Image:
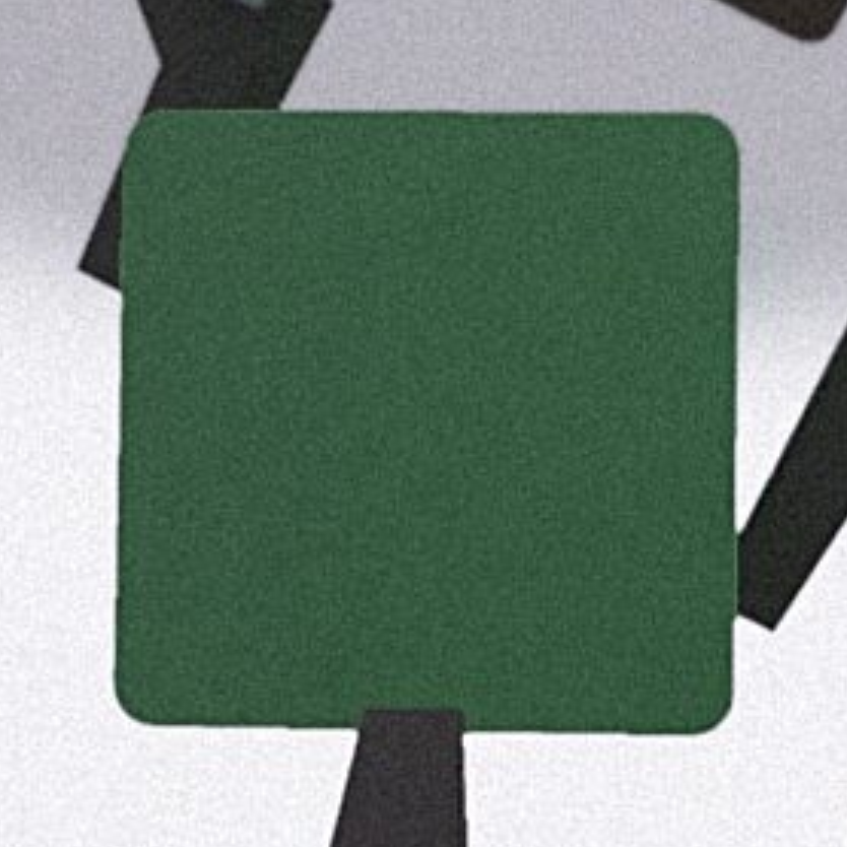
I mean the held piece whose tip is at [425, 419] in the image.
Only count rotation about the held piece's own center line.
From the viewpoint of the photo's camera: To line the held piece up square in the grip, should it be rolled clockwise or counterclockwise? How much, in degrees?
26.8 degrees clockwise
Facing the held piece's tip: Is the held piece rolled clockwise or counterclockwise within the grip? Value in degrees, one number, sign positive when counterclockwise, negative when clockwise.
26.8
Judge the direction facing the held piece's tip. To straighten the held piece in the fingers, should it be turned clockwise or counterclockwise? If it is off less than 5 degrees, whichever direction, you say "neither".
Clockwise
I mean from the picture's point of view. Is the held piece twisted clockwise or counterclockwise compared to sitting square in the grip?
Counterclockwise
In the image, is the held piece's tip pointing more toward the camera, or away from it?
Toward
